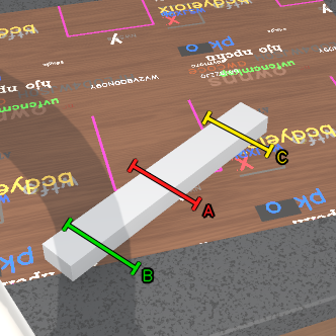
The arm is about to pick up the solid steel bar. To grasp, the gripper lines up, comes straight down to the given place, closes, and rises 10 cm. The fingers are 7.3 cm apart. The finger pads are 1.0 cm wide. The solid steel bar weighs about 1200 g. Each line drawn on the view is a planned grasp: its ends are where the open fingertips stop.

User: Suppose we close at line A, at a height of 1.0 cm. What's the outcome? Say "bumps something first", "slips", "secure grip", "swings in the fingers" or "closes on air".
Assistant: secure grip
